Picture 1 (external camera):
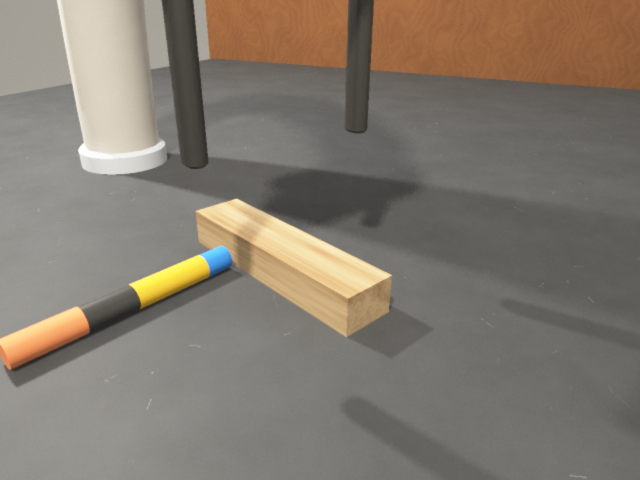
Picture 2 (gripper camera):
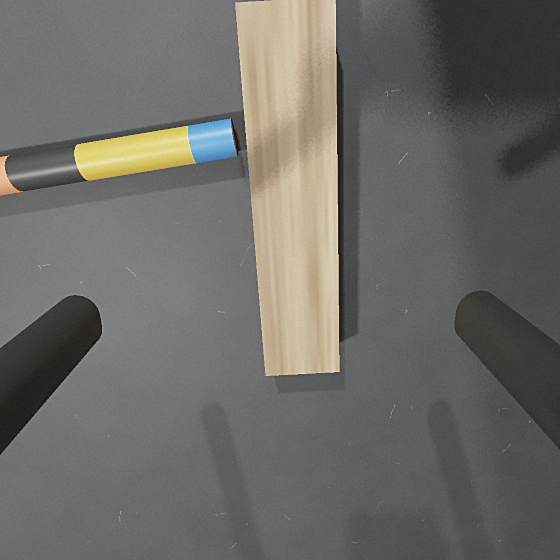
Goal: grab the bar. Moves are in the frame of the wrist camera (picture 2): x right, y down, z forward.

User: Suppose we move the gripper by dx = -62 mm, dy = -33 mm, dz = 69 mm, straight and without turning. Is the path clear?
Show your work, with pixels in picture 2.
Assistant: Path of the gripper's tip: (278, 316) to (141, 230)
Height above the table: 93 mm to 17 mm
After 88 mm, a finger hits the bar at (279, 221).
Answer: No
